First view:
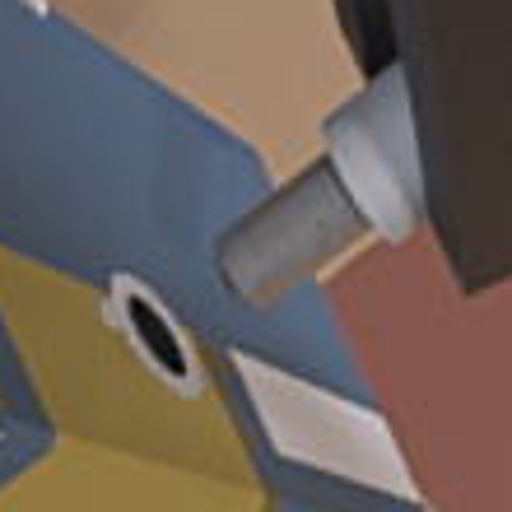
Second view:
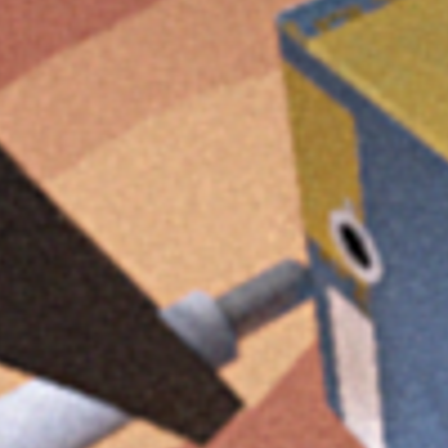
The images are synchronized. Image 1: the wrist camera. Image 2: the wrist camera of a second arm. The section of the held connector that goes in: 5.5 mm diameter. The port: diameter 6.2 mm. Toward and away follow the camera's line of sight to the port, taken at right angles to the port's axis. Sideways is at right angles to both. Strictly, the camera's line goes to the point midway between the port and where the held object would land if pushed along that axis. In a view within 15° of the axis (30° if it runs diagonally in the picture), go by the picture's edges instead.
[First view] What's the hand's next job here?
It's lined up and straight, so guide it straight in.
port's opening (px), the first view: (157, 336)
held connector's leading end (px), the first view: (232, 279)
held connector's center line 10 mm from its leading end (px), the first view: (349, 191)
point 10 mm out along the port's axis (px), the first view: (268, 252)
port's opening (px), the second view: (355, 246)
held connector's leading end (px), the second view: (304, 275)
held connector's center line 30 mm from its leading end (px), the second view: (45, 424)
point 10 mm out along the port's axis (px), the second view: (280, 289)
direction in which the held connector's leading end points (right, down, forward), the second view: [0.74, -0.43, 0.52]
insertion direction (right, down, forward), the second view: [0.74, -0.43, 0.52]
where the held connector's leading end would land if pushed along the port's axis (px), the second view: (355, 246)
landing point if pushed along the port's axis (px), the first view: (157, 336)
